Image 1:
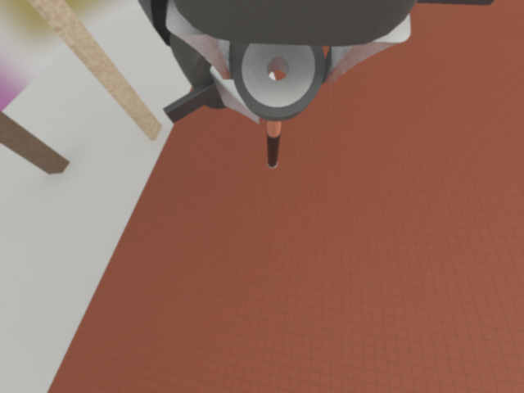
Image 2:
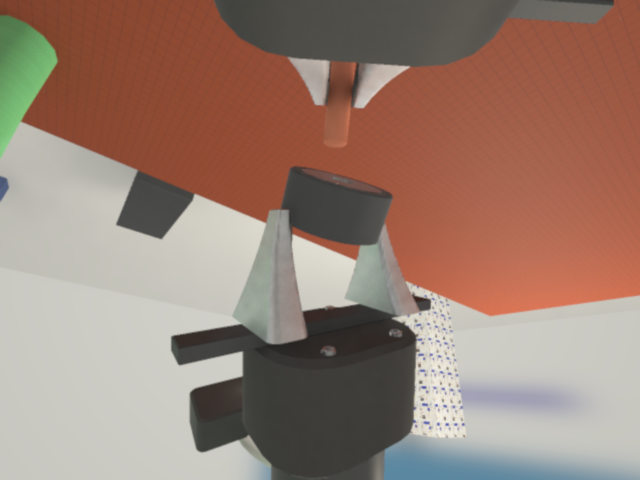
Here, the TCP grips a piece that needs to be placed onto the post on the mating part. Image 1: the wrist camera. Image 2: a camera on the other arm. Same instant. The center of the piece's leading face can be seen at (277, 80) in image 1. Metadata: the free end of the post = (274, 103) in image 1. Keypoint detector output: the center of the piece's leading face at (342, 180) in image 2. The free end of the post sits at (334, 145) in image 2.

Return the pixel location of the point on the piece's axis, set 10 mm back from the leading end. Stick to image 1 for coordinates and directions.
(277, 74)
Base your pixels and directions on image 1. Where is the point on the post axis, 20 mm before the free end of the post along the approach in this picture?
(275, 84)
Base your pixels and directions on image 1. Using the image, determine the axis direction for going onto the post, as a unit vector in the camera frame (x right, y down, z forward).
[0.06, 0.10, 0.99]
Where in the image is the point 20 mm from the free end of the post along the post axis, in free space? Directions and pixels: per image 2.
(330, 193)
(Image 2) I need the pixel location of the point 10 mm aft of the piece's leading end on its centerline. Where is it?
(335, 203)
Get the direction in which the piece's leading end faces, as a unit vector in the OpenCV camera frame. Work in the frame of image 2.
[0.25, -0.91, -0.32]
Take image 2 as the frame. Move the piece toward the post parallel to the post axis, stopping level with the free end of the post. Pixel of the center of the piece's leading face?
(345, 143)
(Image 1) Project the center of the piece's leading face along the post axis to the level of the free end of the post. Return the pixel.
(276, 94)
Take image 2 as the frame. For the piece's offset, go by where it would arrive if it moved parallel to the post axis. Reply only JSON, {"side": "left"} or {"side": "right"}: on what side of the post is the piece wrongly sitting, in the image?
{"side": "right"}
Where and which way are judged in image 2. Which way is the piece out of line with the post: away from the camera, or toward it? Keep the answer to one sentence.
It is out of line toward the camera.
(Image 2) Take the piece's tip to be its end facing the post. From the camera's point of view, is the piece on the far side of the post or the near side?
The near side
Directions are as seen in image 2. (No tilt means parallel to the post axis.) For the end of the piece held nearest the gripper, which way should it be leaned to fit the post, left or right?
right
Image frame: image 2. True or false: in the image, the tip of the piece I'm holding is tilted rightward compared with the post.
True
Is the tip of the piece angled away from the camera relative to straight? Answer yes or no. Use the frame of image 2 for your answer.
no
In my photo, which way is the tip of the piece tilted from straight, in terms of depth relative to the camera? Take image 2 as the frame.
Toward the camera
